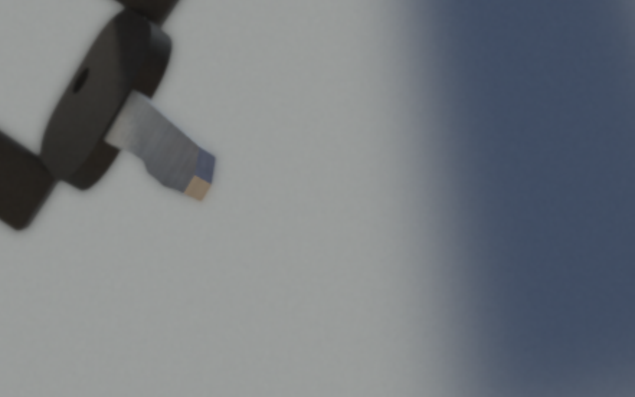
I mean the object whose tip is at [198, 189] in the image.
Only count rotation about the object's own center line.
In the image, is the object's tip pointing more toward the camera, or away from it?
Toward
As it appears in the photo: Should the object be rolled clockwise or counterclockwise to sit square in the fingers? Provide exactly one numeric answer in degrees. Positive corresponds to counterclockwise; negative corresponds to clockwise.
-4.1
